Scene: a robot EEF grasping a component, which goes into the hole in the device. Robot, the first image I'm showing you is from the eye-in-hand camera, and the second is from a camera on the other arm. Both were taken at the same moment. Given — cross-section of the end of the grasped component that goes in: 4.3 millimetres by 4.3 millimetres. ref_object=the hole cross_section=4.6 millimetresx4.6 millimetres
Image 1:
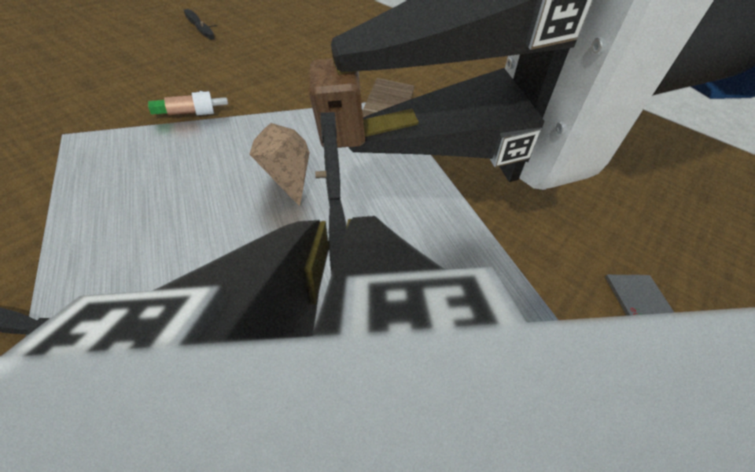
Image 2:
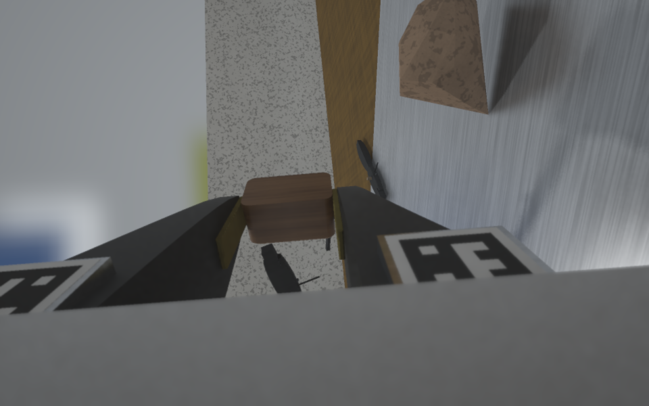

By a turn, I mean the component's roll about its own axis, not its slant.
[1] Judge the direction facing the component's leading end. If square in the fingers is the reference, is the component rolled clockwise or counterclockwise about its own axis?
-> Counterclockwise

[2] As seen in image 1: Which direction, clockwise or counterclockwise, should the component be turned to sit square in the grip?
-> Counterclockwise

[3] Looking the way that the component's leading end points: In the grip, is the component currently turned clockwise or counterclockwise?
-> Clockwise

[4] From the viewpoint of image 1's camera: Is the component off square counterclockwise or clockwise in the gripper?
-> Clockwise

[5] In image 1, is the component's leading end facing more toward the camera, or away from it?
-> Away
